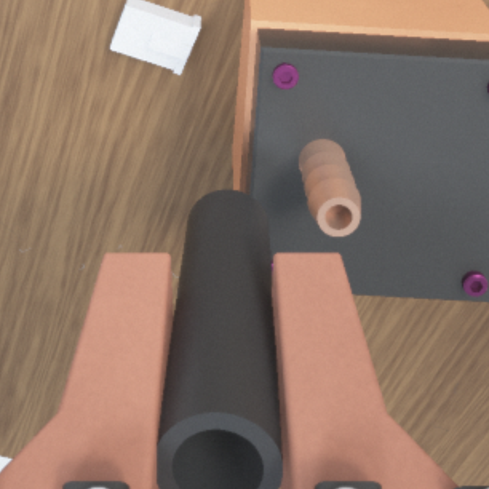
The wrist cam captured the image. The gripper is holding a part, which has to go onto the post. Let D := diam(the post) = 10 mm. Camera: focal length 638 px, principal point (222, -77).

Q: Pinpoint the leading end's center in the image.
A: (227, 225)

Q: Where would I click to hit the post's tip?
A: (338, 217)

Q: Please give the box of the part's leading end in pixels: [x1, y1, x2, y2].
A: [187, 188, 268, 262]

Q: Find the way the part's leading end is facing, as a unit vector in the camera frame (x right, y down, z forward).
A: [0.04, -0.17, 0.99]

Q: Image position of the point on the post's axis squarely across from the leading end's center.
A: (340, 221)

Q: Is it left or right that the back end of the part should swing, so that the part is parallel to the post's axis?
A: right

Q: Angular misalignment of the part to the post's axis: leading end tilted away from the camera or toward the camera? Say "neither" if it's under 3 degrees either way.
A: neither

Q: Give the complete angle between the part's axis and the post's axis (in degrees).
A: 2.1
